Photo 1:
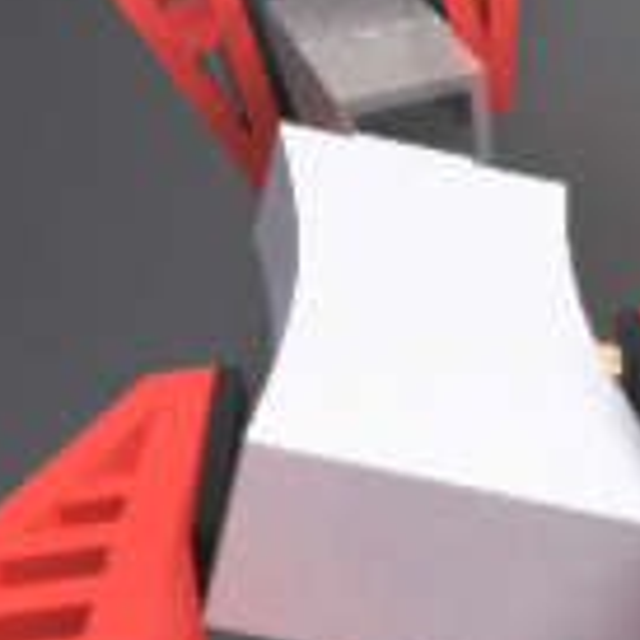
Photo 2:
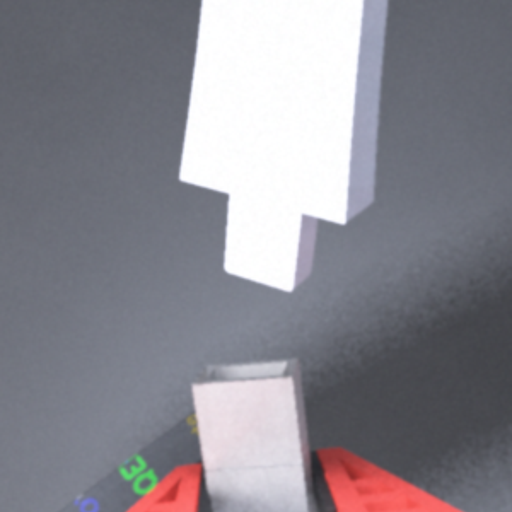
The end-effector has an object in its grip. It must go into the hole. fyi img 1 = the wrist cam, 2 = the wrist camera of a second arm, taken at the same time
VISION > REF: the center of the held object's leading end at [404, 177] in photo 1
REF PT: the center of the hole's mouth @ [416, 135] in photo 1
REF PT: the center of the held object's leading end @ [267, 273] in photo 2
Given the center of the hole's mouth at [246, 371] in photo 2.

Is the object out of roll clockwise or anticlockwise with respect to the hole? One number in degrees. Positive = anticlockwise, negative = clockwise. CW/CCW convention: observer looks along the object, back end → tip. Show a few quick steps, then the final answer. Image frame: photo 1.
Across its tip, its midline runs from [349, 165] to [459, 189]
Matched to the hole, that would run from [348, 185] to [460, 170]
So it's rolled about 21° clockwise
Answer: -21
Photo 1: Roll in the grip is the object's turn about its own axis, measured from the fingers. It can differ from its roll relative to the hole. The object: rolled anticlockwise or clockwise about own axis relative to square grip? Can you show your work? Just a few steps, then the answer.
Across its tip, its midline runs from [349, 165] to [459, 189]
Square in the fingers, that would run from [348, 185] to [460, 170]
So it's rolled about 21° clockwise
Answer: Clockwise
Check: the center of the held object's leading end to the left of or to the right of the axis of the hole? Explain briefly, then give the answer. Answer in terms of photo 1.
Tip at [404, 177], hole at [416, 135]
Gap along the axis ≈ 13.2 mm
Pushed straight in, it lands at [356, 109]
Its miss has a component of 60.4 px to the left
Scale that way ≈ 11.64 px/mm
Offset = 60.4 / 11.64 = 5.2 mm
Answer: Left
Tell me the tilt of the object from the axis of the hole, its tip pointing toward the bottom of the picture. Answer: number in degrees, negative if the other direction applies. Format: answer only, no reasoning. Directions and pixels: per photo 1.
13
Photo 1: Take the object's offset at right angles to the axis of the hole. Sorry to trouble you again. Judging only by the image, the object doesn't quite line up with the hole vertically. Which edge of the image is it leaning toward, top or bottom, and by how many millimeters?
Top, 3.1 mm
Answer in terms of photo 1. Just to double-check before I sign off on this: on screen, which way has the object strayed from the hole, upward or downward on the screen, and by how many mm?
Upward, 3.1 mm
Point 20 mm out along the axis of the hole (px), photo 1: [496, 243]
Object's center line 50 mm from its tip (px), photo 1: [434, 381]
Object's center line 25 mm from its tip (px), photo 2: [288, 64]
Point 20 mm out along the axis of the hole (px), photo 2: [227, 220]
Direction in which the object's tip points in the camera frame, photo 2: [-0.08, 0.85, 0.52]
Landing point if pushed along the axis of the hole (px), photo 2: [280, 376]
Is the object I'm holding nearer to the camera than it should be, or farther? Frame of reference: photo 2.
It's nearer than it should be.
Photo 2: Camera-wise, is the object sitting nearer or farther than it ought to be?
nearer
